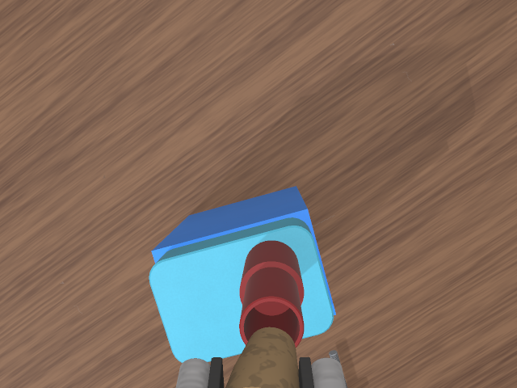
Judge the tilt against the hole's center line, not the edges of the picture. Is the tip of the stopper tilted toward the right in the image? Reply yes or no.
yes
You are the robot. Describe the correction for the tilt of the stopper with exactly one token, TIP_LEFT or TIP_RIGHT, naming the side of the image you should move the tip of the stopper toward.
TIP_LEFT
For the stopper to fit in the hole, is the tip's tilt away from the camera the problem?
No
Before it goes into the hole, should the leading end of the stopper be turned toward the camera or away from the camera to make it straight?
away
